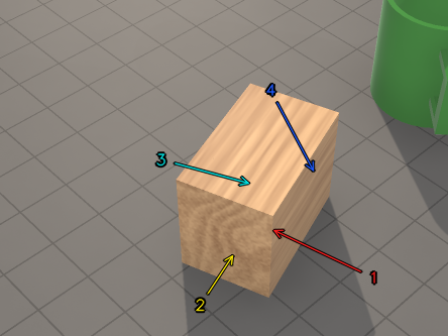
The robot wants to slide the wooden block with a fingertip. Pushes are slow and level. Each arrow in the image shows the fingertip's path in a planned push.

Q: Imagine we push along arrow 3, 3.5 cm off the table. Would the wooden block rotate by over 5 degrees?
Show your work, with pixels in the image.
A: The push goes from [174, 163] to [248, 183].
In the image, it goes mostly right.
The center of mass is at [259, 188].
The push's line passes through the center of mass.
Pushing right, through the center of mass, slides it with almost no turn.
Answer: No
